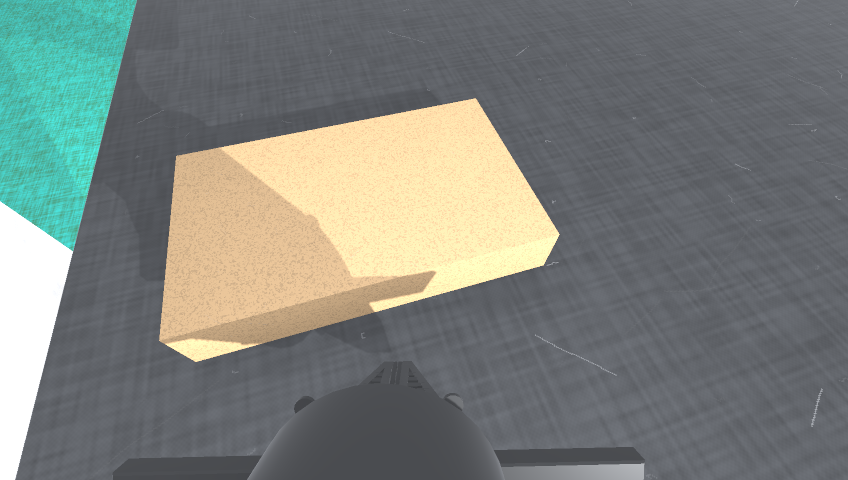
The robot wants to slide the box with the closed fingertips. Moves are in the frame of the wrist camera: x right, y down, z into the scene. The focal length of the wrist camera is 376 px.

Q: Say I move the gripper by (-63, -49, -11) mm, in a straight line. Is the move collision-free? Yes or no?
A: Yes

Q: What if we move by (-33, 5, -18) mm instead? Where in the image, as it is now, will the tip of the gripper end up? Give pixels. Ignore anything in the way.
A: (307, 401)

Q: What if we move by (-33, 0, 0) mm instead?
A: (319, 371)
